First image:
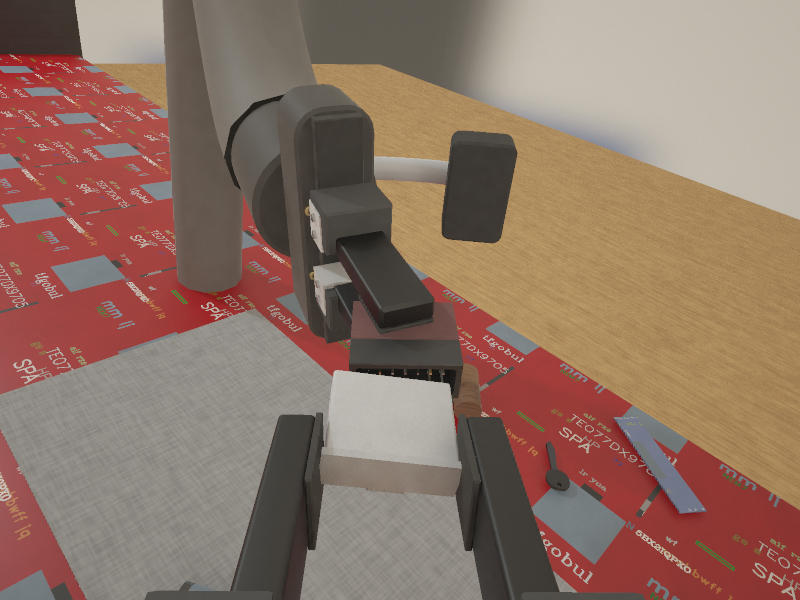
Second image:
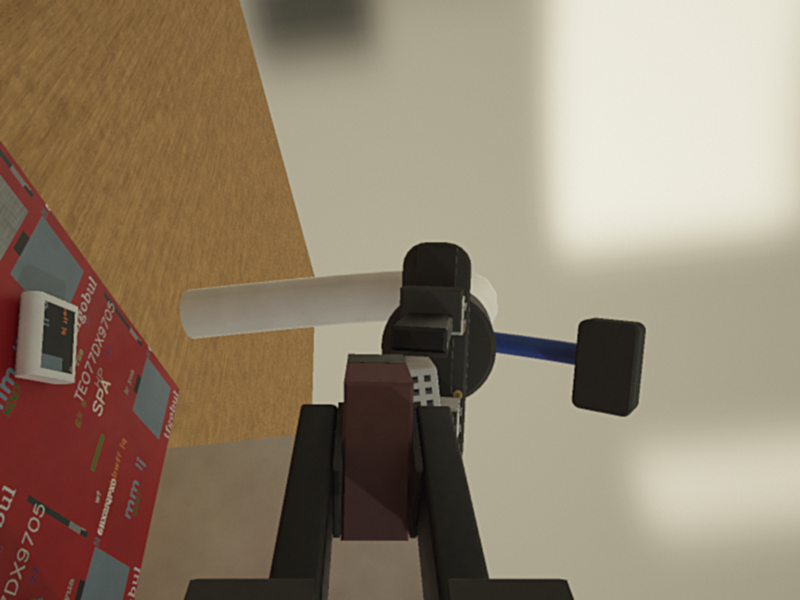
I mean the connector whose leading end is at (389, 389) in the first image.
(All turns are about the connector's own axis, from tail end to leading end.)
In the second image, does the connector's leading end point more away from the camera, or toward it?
Toward
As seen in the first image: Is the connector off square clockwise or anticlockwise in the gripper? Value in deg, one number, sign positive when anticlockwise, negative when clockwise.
-8
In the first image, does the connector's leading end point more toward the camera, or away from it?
Away
